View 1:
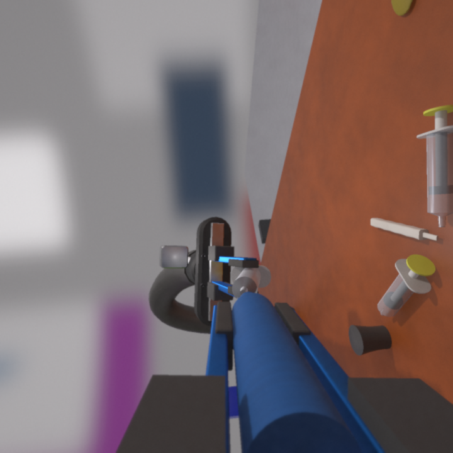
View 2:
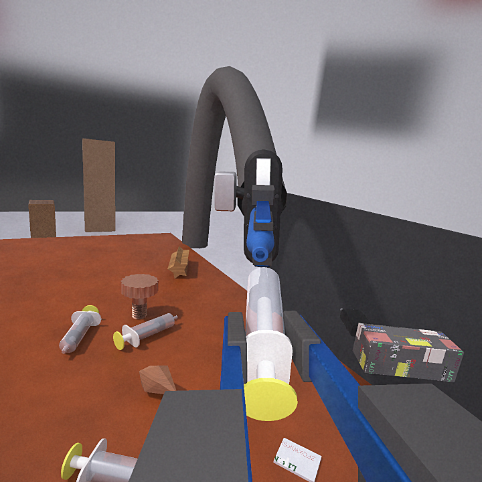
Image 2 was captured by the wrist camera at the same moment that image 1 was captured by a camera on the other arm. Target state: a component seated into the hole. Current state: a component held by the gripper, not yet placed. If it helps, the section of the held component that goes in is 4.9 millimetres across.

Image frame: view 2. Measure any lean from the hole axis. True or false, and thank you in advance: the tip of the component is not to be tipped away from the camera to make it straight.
False
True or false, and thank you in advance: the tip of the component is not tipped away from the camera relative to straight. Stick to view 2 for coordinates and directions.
True
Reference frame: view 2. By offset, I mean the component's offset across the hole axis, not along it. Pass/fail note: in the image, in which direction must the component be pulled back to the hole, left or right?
Left
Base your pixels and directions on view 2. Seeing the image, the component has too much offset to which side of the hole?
The right
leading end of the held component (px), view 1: (242, 292)
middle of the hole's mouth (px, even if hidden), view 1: (248, 301)
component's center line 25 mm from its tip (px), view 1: (246, 285)
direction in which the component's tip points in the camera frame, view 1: [-0.16, -0.01, -0.99]
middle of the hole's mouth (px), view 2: (260, 254)
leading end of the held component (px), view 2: (263, 269)
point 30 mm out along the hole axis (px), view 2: (260, 272)
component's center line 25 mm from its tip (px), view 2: (264, 296)
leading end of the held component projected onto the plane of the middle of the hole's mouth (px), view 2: (263, 253)
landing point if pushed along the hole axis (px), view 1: (246, 304)
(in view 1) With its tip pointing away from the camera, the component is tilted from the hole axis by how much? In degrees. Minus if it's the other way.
-4
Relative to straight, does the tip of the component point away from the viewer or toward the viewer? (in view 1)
toward
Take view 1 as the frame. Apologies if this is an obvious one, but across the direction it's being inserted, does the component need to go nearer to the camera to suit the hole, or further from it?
nearer
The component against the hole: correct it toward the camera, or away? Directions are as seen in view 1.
toward the camera
